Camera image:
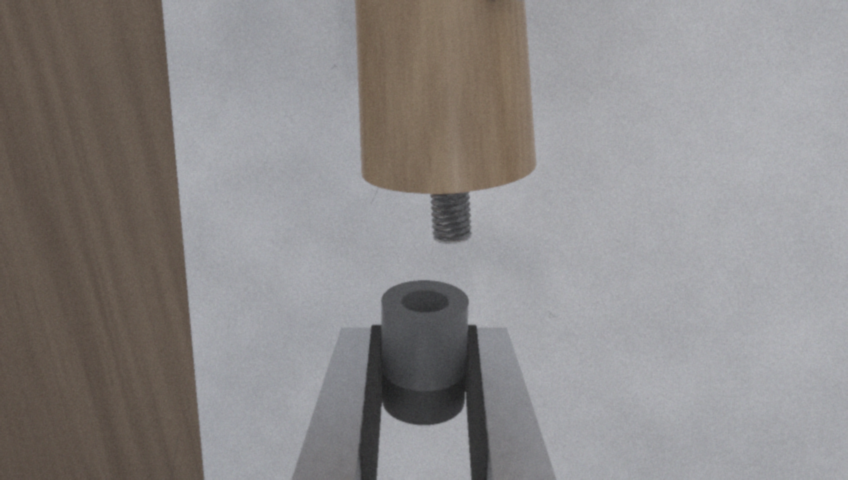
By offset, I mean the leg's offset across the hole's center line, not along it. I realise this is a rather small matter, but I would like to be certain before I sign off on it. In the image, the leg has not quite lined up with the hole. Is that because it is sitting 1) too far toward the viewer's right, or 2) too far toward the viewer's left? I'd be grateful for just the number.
1

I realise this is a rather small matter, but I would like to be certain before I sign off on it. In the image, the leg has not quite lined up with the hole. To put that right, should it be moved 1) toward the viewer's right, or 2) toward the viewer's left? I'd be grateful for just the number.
2

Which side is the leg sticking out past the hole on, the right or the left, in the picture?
right

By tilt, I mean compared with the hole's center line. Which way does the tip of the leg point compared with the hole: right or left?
Right

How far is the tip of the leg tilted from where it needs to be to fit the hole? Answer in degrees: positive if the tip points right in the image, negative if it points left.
+4.4°

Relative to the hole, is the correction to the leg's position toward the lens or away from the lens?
Toward the lens

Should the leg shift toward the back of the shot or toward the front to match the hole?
Toward the front

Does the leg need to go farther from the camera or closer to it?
Closer to the camera, by 6 mm.

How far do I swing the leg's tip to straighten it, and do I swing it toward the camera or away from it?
3.5°, away from the camera

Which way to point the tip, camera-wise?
Away from the camera.

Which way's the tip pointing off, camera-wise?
Toward the camera.
